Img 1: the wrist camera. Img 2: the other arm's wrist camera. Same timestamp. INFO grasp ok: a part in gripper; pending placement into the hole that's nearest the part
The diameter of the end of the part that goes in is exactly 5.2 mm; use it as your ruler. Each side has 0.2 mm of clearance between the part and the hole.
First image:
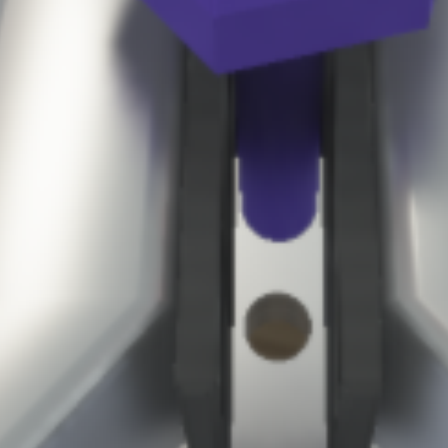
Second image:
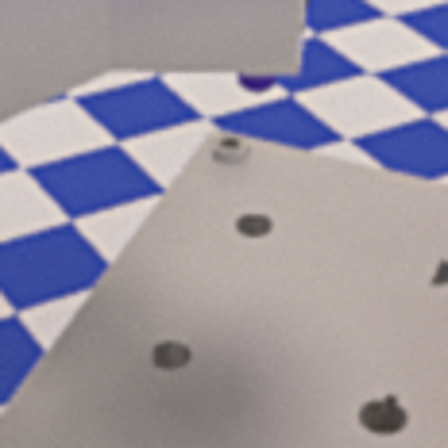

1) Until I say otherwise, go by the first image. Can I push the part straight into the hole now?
Yes. It's lined up and straight, so guide it straight in.
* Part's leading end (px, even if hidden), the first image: (279, 207)
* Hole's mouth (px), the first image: (277, 326)
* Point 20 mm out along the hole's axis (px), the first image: (277, 234)
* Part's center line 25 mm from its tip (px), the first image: (279, 30)
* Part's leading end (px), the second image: (257, 85)
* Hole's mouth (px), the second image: (253, 225)
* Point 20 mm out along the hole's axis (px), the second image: (255, 112)
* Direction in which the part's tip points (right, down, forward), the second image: [0.00, 0.83, 0.56]
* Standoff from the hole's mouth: 24.5 mm
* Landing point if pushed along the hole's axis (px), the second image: (254, 225)
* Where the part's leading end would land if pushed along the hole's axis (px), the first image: (278, 325)
